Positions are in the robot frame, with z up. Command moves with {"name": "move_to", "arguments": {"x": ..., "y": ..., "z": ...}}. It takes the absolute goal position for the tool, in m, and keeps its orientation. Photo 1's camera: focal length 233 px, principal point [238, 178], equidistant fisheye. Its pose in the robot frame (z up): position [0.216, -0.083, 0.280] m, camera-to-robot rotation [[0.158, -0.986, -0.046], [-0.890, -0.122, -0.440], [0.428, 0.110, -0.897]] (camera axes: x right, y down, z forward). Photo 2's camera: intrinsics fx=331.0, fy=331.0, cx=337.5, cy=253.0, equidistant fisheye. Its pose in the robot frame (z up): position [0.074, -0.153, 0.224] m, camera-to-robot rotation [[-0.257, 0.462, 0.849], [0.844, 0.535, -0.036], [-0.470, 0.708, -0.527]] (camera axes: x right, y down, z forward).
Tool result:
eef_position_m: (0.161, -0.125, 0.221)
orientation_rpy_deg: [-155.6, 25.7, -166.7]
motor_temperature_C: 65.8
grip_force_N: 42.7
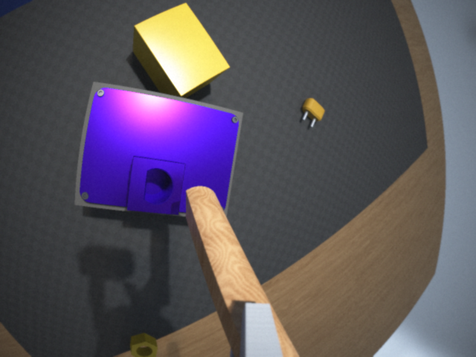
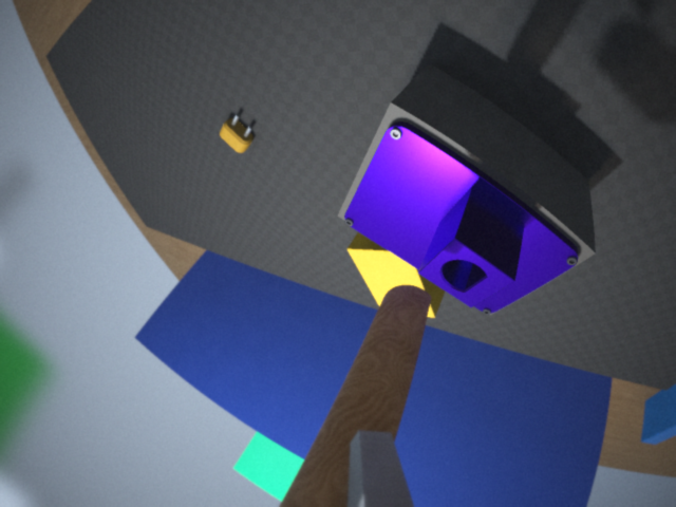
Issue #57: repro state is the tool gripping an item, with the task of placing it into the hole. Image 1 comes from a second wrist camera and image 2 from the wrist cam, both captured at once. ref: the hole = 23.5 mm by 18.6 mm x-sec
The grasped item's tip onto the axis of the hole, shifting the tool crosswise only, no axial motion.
{"name": "move_to", "arguments": {"x": 0.163, "y": -0.105, "z": 0.221}}
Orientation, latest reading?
[-155.6, 25.7, -166.7]
